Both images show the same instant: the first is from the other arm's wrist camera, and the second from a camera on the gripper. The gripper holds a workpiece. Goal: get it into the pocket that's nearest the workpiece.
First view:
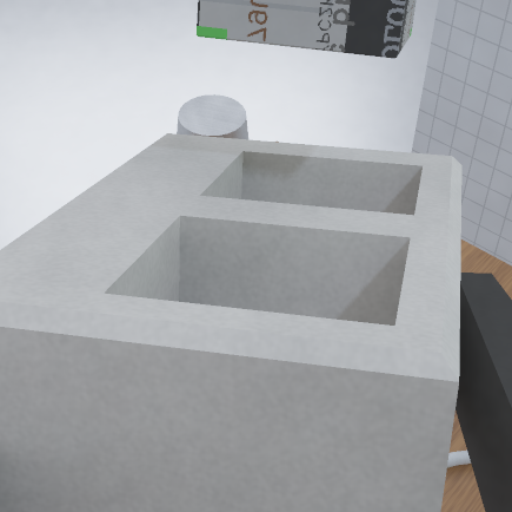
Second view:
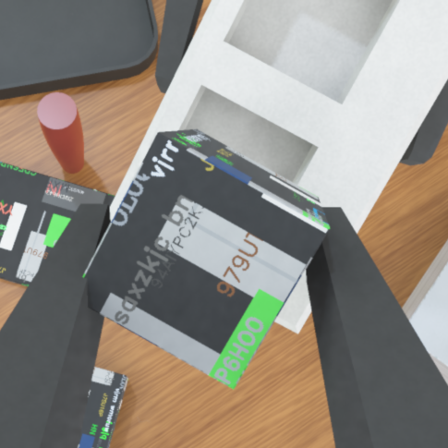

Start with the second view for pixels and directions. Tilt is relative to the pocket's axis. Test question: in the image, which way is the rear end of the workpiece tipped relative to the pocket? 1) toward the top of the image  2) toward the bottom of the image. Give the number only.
1
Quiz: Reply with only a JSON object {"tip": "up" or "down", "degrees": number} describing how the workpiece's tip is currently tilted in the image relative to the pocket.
{"tip": "down", "degrees": 2}
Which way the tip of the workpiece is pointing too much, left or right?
It points too much to the right.
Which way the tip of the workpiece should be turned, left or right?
It should be turned to the left.
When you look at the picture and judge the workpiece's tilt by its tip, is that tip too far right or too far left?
The tip is too far right.
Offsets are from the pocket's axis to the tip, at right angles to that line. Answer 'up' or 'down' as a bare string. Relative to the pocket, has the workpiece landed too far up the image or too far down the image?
down
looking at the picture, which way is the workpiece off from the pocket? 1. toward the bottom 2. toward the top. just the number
1
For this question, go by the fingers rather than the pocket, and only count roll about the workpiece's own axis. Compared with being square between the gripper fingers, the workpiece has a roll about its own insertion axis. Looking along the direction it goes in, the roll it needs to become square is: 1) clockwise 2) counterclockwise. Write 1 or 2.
2
